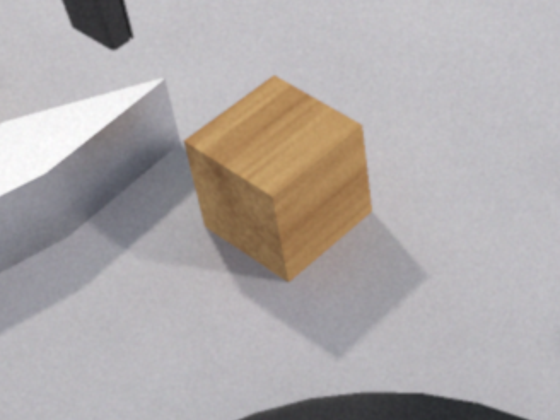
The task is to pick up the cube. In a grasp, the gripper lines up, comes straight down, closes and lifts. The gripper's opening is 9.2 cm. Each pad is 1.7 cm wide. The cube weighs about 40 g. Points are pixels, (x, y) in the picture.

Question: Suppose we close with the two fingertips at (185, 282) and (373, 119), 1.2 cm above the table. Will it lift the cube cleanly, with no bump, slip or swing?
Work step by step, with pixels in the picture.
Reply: Way in: clear.
The fingers overlap it by 2.8 cm from their tips.
Width at the pads: 4.0 cm
Once gripped, the pads press on it head-on.
Weight: about 40 g
Center of mass: (281, 177), 0.1 cm horizontally from the middle of where it's gripped
The pads can hold that.
Answer: Yes
